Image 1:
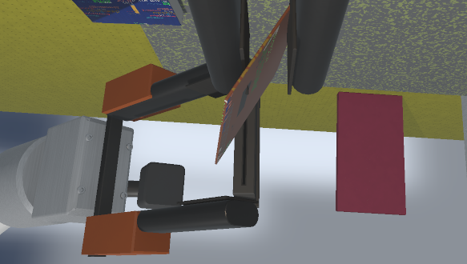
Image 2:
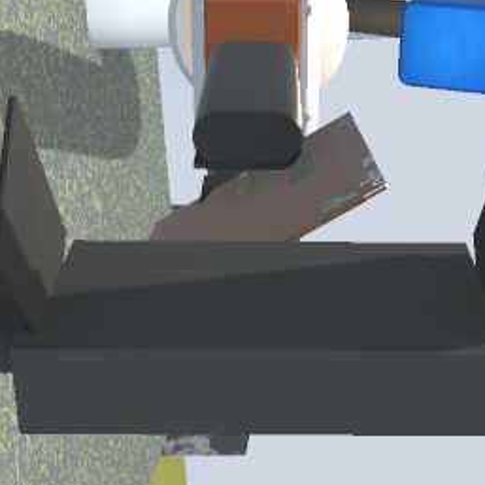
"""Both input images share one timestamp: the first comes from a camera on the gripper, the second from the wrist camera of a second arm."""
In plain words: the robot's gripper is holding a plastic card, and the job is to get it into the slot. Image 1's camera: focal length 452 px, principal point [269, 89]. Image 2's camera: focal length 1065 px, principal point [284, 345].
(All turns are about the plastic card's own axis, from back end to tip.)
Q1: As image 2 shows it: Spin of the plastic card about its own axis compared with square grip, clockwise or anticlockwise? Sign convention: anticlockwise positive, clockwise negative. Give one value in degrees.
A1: 30.4

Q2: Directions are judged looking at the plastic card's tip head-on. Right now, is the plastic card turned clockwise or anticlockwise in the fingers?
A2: anticlockwise
